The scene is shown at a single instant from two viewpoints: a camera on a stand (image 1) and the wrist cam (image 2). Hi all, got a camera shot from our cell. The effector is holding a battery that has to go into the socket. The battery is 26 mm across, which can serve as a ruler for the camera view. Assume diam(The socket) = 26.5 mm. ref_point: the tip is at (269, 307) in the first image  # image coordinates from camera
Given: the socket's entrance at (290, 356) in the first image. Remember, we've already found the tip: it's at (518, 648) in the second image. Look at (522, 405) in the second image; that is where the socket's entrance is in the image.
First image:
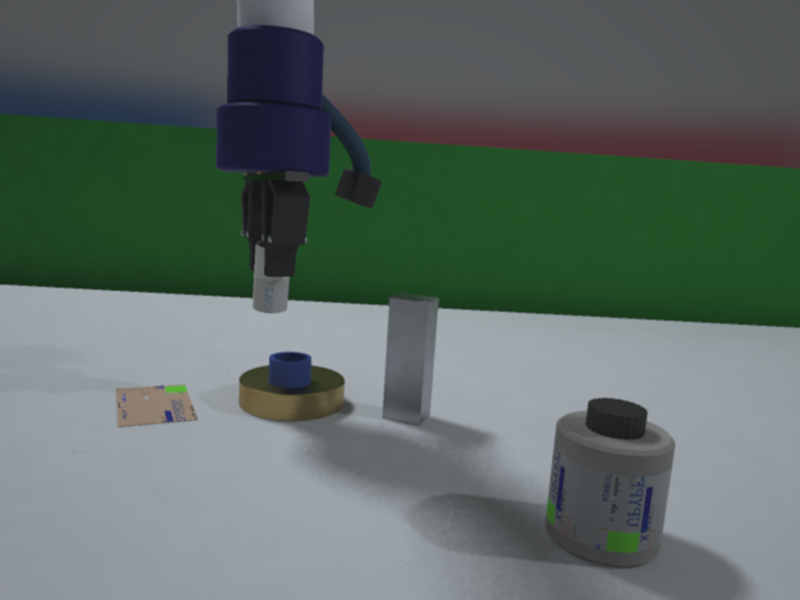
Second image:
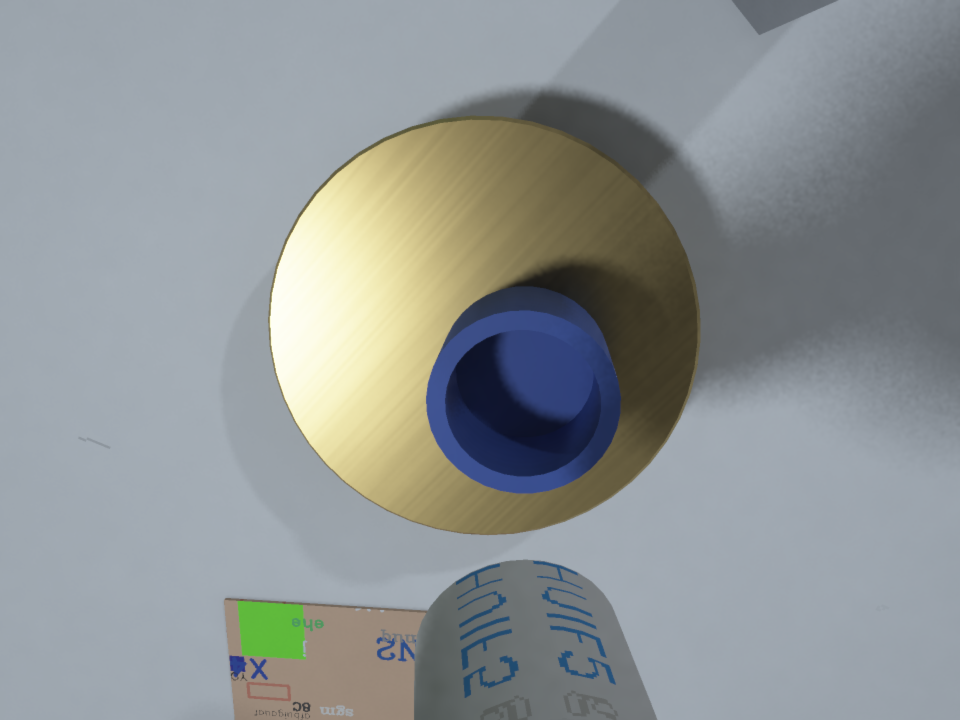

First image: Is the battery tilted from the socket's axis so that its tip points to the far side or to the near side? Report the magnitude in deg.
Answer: far side, 8.4°

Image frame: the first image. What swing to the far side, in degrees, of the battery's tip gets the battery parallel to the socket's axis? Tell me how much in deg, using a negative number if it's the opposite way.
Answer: -8.4

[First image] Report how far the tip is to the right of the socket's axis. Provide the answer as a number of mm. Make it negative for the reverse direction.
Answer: -17.0

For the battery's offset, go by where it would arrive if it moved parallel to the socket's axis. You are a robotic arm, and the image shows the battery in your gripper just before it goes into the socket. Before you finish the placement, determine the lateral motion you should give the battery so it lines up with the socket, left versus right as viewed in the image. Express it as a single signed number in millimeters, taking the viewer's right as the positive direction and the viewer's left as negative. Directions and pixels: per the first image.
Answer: +17.0 mm

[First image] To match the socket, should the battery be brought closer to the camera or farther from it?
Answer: Farther

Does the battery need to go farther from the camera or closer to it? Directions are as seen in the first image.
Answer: Farther from the camera, by 5.4 mm.

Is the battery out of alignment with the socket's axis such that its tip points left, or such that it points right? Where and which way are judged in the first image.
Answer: left
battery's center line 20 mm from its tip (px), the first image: (271, 283)
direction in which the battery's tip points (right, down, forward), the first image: [-0.12, 0.94, 0.31]
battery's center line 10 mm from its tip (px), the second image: (529, 706)
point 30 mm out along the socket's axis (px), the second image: (517, 484)
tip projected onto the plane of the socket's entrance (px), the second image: (524, 500)
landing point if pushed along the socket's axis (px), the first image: (268, 358)
